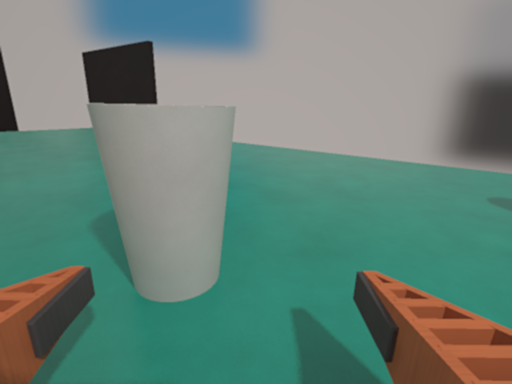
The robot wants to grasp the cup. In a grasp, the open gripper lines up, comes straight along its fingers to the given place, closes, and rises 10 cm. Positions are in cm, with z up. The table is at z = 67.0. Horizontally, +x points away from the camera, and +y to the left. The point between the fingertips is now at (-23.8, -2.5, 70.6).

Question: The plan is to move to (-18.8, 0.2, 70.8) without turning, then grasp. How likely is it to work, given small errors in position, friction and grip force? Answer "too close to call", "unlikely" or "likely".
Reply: too close to call

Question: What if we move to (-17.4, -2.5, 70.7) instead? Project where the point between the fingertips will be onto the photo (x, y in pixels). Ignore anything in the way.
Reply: (236, 215)

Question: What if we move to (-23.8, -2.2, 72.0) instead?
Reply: (214, 247)

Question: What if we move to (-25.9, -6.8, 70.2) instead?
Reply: (359, 338)

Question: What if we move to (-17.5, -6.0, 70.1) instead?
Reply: (294, 225)
